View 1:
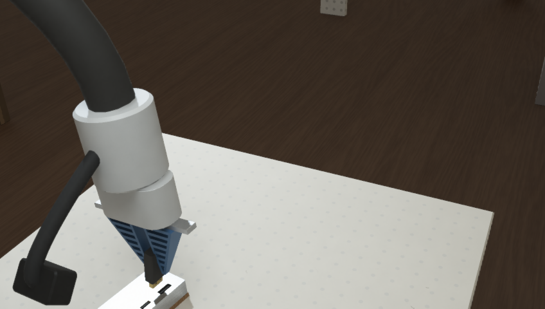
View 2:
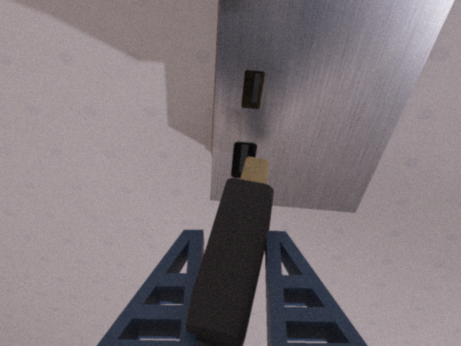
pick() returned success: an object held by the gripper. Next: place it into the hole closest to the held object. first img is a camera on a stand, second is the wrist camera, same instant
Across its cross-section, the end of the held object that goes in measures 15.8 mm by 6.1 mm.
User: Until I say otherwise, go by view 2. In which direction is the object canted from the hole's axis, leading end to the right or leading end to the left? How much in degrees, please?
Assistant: 9.9° right

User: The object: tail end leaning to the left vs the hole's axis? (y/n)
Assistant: Yes

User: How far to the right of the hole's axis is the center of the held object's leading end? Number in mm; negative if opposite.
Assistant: 3.9

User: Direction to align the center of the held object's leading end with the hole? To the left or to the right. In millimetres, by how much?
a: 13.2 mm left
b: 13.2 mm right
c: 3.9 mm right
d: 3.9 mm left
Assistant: d

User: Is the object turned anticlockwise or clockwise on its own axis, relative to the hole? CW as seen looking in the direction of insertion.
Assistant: Anticlockwise

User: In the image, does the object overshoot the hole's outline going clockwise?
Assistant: No.

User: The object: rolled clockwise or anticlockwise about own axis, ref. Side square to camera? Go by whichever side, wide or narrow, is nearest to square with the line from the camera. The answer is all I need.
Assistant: Anticlockwise

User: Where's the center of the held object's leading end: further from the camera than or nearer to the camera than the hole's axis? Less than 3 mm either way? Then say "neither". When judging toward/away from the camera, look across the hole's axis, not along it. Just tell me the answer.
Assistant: Nearer

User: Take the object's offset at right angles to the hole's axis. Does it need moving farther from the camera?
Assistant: Yes.

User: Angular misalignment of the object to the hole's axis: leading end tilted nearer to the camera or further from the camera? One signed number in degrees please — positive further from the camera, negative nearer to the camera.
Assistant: -1.3
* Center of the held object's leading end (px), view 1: [156, 283]
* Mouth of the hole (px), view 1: [164, 288]
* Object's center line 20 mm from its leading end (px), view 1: [155, 269]
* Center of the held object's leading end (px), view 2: [256, 176]
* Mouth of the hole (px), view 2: [243, 161]
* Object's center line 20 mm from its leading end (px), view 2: [240, 238]
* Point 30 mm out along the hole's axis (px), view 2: [238, 249]
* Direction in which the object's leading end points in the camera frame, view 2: [0.23, -0.77, 0.60]
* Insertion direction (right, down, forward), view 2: [0.06, -0.77, 0.63]
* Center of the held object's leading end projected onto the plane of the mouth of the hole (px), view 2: [257, 147]
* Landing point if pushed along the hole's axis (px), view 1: [157, 291]

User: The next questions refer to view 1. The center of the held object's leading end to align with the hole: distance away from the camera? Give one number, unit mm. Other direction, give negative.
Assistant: 1.0

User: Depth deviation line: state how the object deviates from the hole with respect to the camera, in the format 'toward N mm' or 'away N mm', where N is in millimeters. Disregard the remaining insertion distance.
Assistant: toward 1.0 mm
